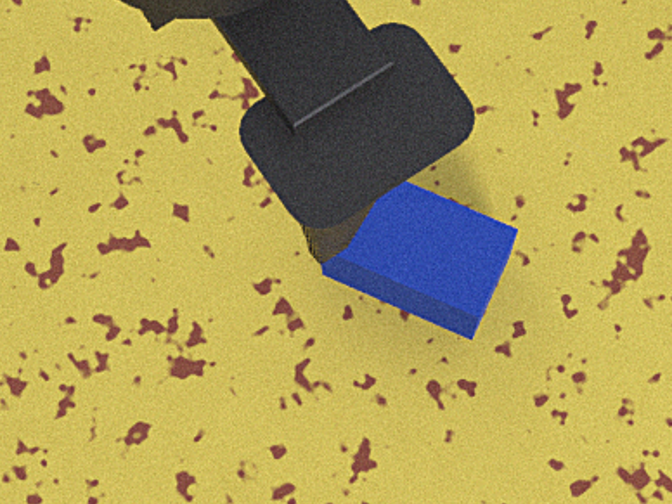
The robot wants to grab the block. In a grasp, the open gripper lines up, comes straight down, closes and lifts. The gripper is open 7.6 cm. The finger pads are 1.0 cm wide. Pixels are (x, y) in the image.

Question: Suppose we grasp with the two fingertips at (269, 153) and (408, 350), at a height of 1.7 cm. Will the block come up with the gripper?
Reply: No
